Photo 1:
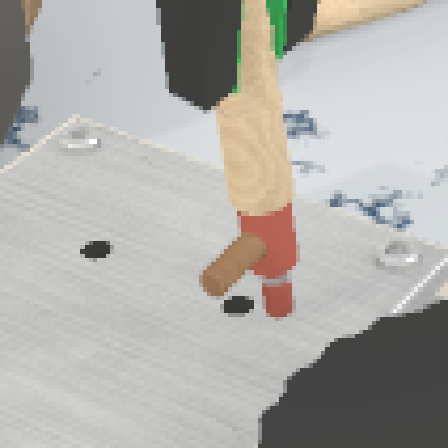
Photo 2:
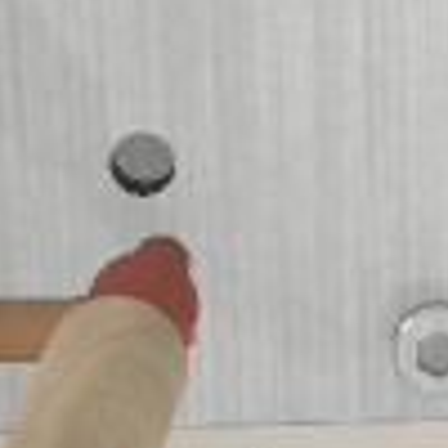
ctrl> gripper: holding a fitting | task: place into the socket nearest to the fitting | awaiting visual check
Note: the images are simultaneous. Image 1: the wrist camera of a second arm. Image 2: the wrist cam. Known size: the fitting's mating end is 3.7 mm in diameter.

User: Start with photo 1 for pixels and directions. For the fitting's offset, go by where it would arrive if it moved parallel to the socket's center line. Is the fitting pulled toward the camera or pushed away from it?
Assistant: pulled
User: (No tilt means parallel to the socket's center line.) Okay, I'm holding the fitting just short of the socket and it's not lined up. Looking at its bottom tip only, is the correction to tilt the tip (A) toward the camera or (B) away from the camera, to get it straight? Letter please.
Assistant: A
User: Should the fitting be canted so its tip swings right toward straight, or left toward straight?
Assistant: Left
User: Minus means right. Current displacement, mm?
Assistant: -5.3 mm
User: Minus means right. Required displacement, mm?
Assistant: 5.3 mm
